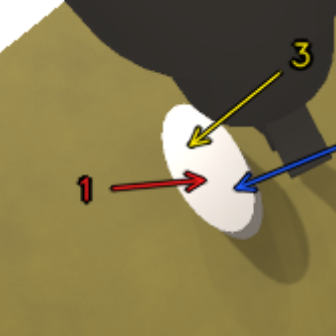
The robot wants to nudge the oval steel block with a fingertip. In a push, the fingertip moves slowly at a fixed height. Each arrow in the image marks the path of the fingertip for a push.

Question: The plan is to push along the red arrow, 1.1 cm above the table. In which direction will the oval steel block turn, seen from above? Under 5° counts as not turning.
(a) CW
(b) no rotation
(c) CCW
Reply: b

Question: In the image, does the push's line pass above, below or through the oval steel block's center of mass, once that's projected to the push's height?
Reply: Through it

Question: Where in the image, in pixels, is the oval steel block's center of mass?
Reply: (215, 175)

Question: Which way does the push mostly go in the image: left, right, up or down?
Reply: right
